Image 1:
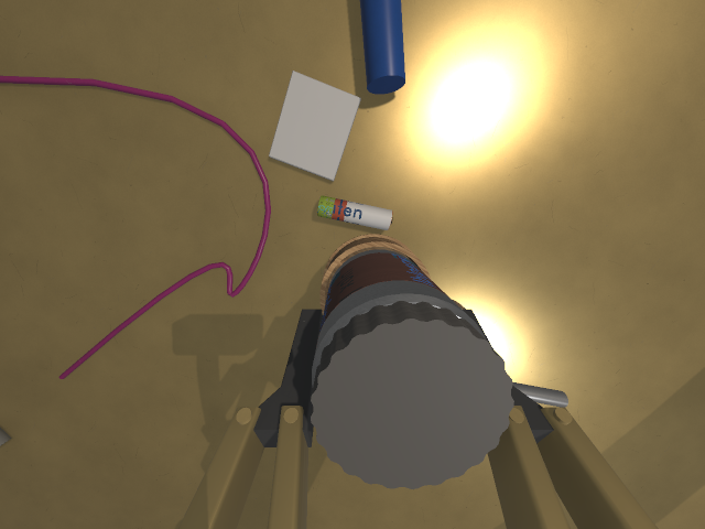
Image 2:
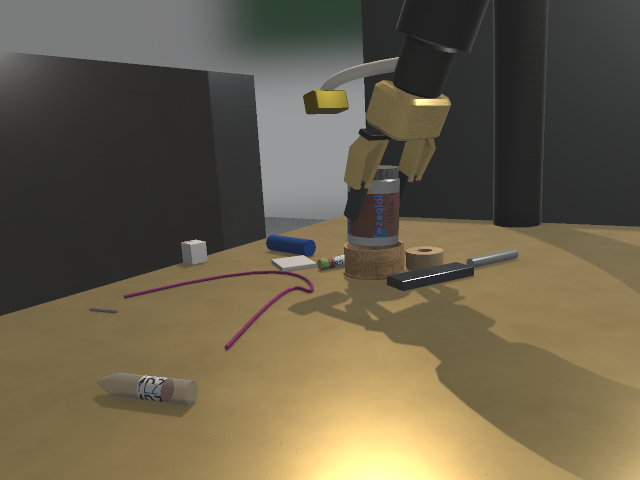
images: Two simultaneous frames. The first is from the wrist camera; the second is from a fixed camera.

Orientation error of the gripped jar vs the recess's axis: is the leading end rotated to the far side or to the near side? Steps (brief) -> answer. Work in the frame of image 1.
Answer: If it were straight, the gripped jar would be seen about 19° from end-on
It's seen about 22° from end-on
Its tail end leans 22 - 19 = 3° to the far side, so its leading end points to the near side
=> near side
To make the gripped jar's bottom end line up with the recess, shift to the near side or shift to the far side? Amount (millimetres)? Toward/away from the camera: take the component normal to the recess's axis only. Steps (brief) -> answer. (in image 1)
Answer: Image 1: leading end at (377, 297), recess at (376, 298)
Image 2: leading end at (372, 242), recess at (373, 244)
Let g be the gap along the axis, d the offset away from image 1's camera, and s the offset to the right in image 1
s ≈ 0.5 mm
In image 1 it looks -0.6 mm out along the axis: 0.33 g + 0.94 d = -0.6
In image 2 it looks 2.8 mm out along the axis: 0.98 g - 0.1 d + 0.18 s = 2.8
Solving: g = 2.6 mm, d = -1.6 mm
=> 1.6 mm to the far side
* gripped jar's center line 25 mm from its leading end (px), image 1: (382, 314)
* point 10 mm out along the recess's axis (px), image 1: (378, 303)
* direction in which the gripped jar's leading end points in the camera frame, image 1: [-0.02, -0.24, 0.97]
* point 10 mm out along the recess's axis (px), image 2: (373, 236)
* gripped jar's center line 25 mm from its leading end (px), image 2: (372, 221)
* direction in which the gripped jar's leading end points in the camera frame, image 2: [0.01, 0.97, 0.22]
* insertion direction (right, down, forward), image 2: [0.05, 0.98, 0.20]
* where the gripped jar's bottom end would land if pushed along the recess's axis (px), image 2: (372, 244)
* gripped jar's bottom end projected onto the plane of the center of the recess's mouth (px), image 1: (376, 295)
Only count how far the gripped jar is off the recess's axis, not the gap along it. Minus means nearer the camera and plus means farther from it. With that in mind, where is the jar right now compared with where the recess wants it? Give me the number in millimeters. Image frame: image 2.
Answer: +1.2 mm
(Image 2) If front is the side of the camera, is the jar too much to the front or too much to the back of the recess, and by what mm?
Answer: Too much to the back, 1.2 mm.
